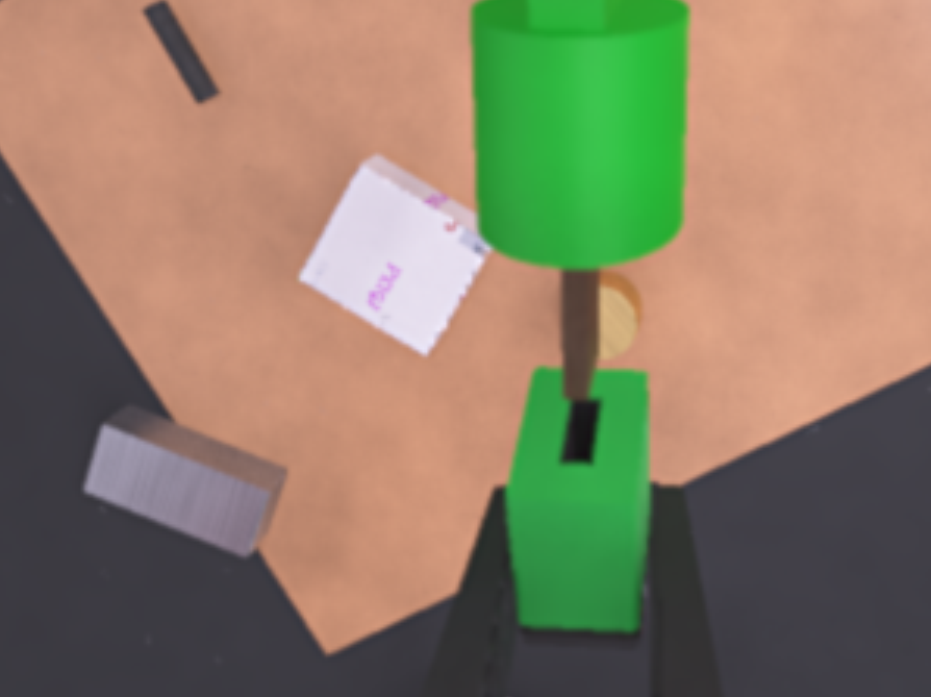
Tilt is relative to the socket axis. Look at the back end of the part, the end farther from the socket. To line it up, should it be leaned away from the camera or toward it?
Toward it
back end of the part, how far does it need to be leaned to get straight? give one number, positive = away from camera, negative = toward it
-12°
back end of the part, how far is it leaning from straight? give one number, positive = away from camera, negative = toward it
+12°
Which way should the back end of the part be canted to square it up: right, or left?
It should be canted left.
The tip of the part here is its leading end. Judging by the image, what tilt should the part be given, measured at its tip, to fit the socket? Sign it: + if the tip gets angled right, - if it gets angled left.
3°
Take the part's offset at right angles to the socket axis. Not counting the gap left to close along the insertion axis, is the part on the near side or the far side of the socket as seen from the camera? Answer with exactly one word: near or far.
far
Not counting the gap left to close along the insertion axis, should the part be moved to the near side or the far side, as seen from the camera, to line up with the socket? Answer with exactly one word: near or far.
near
